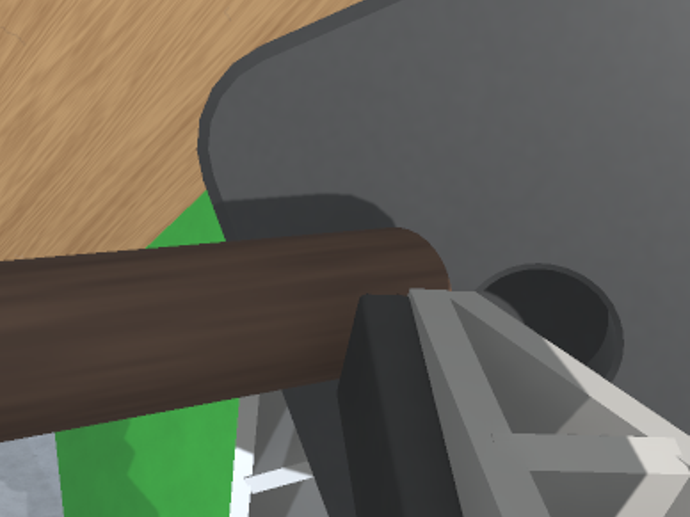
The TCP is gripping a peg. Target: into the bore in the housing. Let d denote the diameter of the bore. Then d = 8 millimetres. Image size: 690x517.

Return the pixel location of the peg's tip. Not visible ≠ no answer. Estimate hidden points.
(410, 294)
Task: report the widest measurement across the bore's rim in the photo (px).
154 px
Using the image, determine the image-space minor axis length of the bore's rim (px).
140 px
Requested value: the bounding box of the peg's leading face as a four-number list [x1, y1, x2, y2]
[374, 244, 450, 344]
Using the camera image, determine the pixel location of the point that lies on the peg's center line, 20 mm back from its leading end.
(100, 337)
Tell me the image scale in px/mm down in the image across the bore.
17.8
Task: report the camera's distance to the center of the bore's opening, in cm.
6.3 cm
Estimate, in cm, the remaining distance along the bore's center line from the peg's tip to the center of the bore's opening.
Hard to tell when looking along the axis: probably 0.00 to 0.50 cm. A side view would help.
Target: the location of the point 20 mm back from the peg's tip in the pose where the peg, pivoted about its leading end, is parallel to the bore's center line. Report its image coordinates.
(348, 372)
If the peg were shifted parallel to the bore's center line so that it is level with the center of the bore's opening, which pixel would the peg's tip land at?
(414, 289)
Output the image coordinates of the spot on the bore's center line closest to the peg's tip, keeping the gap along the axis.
(537, 347)
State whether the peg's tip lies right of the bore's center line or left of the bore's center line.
left
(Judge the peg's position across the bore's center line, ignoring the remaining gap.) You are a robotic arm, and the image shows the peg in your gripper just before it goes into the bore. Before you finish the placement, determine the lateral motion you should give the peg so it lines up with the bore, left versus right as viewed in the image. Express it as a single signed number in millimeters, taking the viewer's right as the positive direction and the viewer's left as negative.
+6.7 mm
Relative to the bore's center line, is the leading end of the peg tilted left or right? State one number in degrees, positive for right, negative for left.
36.2
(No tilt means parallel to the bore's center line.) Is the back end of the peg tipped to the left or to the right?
left
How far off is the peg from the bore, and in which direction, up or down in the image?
2.5 mm up
